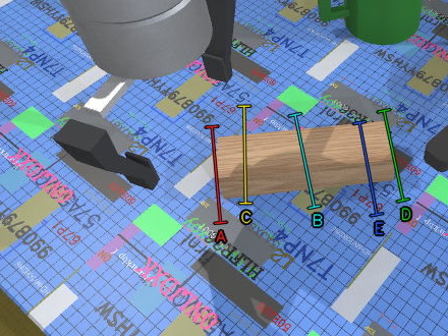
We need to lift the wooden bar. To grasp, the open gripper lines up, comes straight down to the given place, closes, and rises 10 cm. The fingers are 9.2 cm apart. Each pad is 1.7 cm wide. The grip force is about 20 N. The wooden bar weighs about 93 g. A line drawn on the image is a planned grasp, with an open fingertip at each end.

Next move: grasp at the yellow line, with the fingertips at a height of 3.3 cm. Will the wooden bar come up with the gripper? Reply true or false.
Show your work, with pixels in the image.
Open fingertips: (244, 106) and (245, 203)
Way in: clear.
Between the pads: nothing. They close 0.4 cm short of it.
Answer: false
